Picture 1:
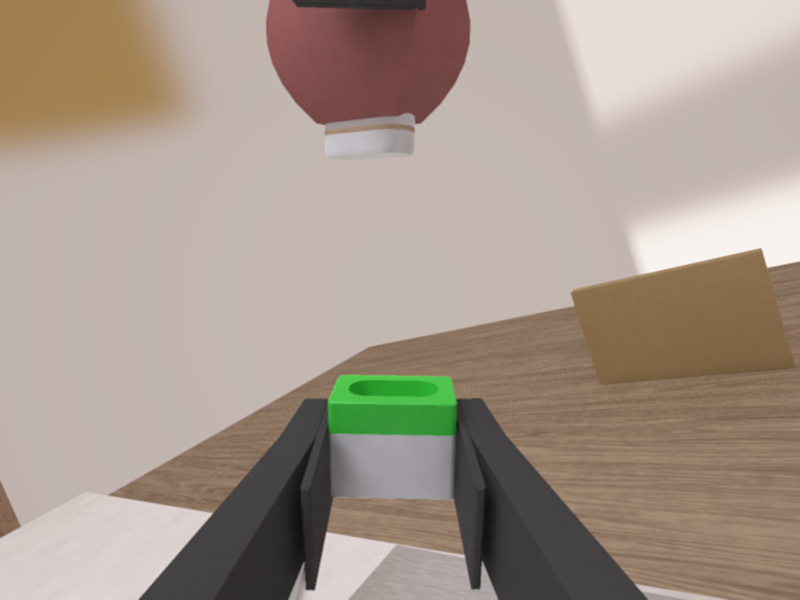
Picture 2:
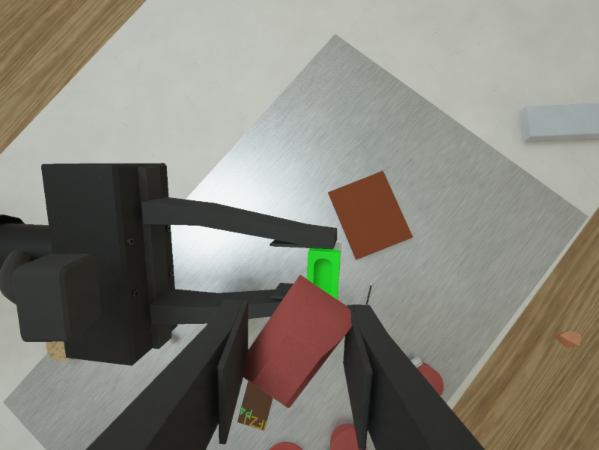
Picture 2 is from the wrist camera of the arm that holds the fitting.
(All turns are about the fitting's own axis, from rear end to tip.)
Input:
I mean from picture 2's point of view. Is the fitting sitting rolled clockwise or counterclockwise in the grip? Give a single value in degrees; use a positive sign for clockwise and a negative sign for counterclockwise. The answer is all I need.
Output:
31
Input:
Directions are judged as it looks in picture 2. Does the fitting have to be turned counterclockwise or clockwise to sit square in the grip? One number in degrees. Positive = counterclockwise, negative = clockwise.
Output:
31
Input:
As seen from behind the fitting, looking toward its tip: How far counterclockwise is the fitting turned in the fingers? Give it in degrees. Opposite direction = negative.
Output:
-31
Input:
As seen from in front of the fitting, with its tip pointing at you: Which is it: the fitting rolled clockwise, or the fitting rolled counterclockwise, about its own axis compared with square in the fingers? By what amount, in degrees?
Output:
Counterclockwise, 31 degrees
